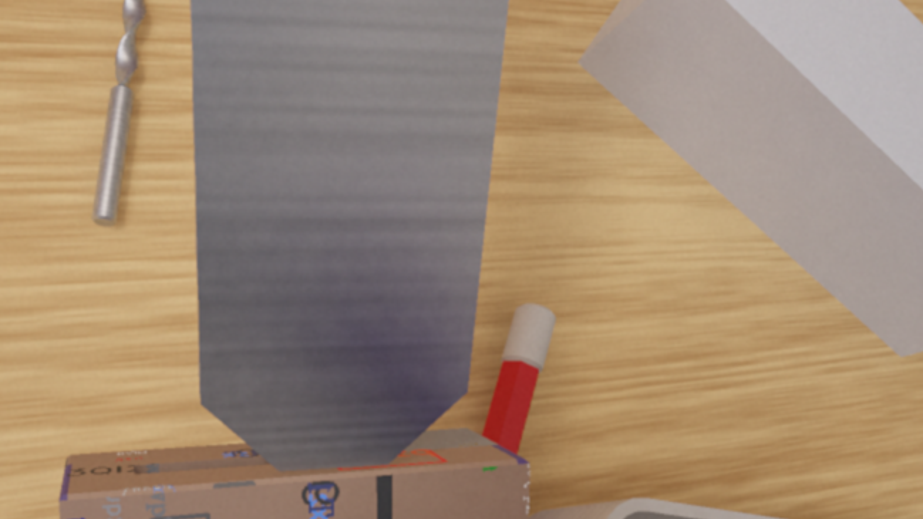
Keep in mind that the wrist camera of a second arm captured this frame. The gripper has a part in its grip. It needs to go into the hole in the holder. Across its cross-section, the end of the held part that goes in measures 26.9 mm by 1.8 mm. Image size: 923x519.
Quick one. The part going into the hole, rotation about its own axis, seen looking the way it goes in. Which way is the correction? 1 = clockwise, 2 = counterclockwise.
2
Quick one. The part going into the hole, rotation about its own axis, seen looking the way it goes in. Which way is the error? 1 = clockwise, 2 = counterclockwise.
1
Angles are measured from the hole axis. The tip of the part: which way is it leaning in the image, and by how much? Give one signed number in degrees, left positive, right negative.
2.2°
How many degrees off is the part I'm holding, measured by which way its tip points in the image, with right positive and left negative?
-2.2°
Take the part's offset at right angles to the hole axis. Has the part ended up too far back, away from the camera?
No
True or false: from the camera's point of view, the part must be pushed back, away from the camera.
True
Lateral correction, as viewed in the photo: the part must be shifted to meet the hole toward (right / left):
Left
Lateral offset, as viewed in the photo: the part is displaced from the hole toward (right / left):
Right
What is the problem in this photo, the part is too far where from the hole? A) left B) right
B
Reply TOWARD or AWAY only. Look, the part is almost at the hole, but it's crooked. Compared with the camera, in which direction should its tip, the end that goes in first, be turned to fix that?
TOWARD
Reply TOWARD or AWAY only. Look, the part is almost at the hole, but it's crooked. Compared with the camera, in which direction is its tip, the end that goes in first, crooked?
AWAY
